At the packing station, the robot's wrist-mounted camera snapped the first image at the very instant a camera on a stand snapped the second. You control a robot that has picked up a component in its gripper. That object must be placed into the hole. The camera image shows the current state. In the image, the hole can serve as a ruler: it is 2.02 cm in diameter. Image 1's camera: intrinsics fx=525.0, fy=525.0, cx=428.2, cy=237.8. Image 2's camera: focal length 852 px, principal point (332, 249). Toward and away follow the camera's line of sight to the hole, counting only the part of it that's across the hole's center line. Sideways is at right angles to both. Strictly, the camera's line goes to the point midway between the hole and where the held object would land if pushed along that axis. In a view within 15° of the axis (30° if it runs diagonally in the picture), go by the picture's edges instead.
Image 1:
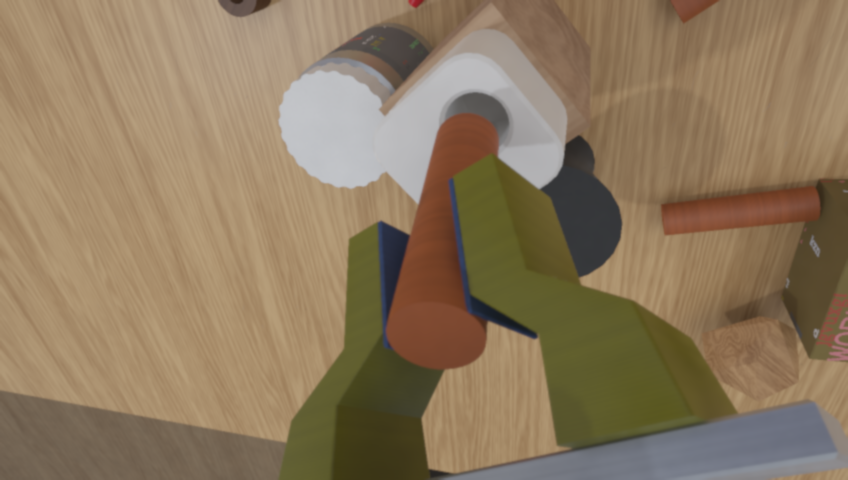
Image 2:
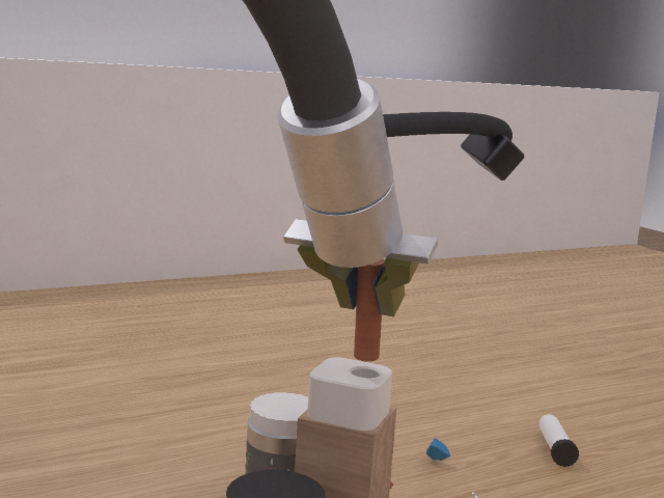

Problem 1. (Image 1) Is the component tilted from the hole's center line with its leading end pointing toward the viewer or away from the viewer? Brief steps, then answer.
Leading end at (467, 142)
50 mm back along its center line: (448, 256)
If it were straight, that would be at (422, 237)
The difference has a component of 6.9 px away from the viewer
At about 3.77 px/mm, that's 6.9 / 3.77 = 1.8 mm
Its rear end leans asin(1.8 / 50) = 2° that way, so its leading end points toward the viewer
=> toward

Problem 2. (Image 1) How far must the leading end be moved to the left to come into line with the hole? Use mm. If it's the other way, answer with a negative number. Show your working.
Leading end at (467, 142), hole at (475, 126)
Gap along the axis ≈ 12.2 mm
Pushed straight in, it lands at (474, 126)
Its miss has a component of 0.8 px to the left
Scale that way ≈ 3.28 px/mm
Offset = 0.8 / 3.28 = 0.2 mm
=> -0.2

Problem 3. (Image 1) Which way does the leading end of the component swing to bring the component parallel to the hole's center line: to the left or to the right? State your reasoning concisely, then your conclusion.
Leading end at (467, 142)
50 mm back along its center line: (448, 256)
If it were straight, that would be at (422, 237)
The difference has a component of 32.0 px to the right
At about 4.74 px/mm, that's 32.0 / 4.74 = 6.8 mm
Its rear end leans asin(6.8 / 50) = 8° that way, so its leading end points to the left
=> right

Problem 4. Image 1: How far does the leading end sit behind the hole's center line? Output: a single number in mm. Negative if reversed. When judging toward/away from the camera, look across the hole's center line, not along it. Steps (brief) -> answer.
Image 1: leading end at (467, 142), hole at (475, 126)
Image 2: leading end at (366, 355), hole at (365, 371)
Let g be the gap along the axis, d the offset away from image 1's camera, and s the offset to the right in image 1
s ≈ -0.3 mm
In image 1 it looks 5.1 mm out along the axis: 0.4 g + 0.92 d = 5.1
In image 2 it looks 11.5 mm out along the axis: 0.93 g - 0.05 d - 0.35 s = 11.5
Solving: g = 12.3 mm, d = 0.2 mm
=> 0.2
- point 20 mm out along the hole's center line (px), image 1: (462, 153)
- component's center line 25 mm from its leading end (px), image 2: (368, 323)
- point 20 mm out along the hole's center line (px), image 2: (367, 345)
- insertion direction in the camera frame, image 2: [-0.06, 0.97, 0.22]
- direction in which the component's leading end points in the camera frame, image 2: [-0.04, 0.93, 0.35]
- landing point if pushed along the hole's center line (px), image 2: (365, 371)

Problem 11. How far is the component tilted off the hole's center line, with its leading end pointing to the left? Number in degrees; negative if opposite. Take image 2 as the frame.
-1

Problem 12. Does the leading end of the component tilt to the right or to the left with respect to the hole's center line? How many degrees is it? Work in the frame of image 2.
1 degree right
